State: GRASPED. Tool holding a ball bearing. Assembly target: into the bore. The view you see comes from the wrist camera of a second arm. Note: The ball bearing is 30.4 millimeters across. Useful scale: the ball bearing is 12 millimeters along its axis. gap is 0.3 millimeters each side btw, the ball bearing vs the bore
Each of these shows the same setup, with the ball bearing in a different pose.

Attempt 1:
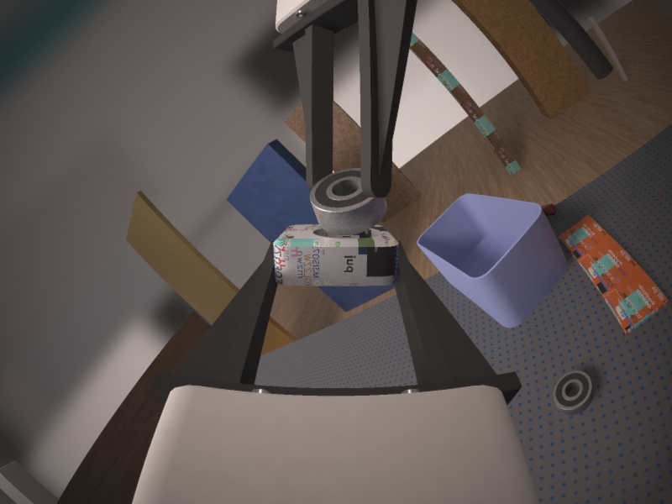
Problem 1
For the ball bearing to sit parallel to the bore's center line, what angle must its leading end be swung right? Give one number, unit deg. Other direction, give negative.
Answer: -12.5
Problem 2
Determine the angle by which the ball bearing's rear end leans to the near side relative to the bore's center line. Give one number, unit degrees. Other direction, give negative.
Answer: 32.2
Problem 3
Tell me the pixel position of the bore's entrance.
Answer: (347, 231)

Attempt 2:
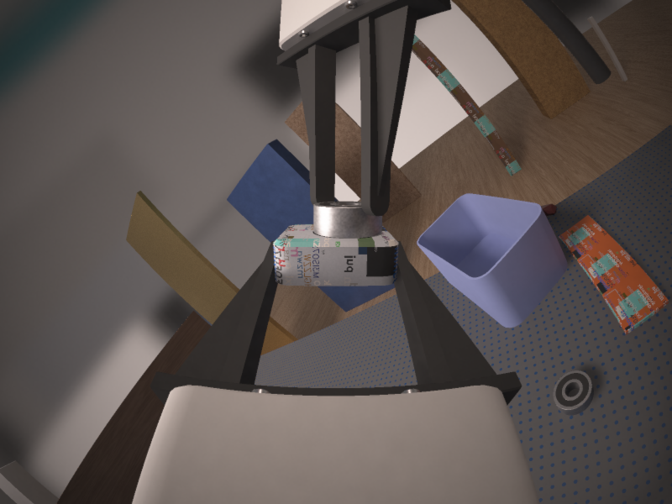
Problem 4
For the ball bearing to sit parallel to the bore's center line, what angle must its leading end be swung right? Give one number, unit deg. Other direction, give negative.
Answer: 0.0
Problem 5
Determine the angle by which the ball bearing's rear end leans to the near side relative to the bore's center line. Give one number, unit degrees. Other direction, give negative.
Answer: 0.0
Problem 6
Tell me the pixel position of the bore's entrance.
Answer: (347, 231)

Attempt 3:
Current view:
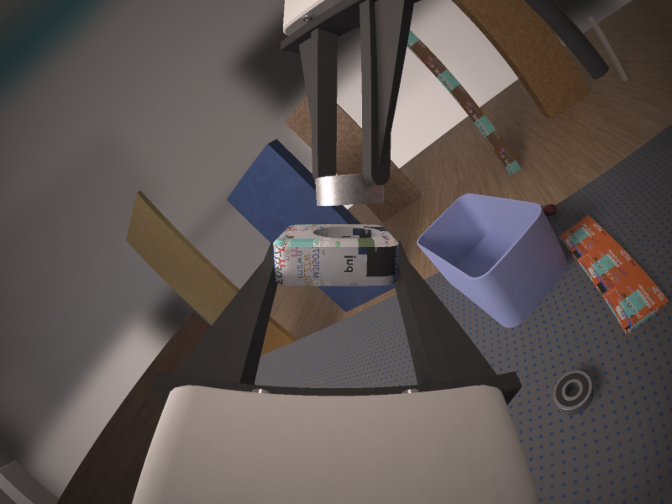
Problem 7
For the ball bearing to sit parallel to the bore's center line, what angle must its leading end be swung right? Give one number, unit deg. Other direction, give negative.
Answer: -3.0
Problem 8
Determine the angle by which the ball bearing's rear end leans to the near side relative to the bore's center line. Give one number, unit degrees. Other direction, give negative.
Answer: -3.6
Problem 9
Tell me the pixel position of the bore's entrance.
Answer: (347, 231)

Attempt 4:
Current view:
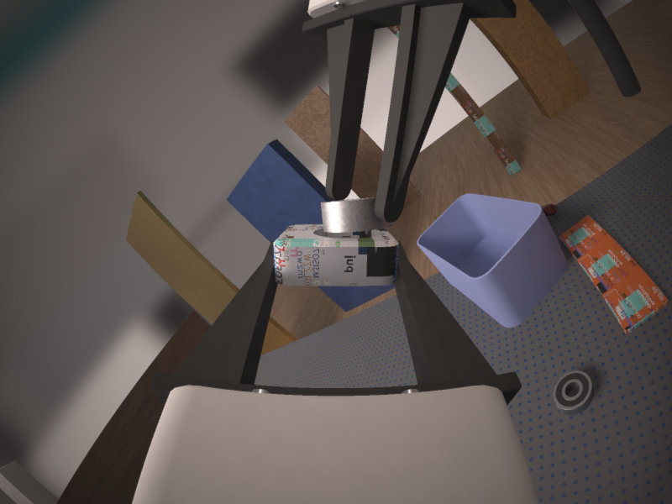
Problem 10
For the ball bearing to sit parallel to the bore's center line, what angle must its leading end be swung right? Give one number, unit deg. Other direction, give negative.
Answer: -5.8
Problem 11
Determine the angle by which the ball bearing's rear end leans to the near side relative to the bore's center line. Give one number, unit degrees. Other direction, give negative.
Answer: -3.9
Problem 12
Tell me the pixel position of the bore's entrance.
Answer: (347, 231)
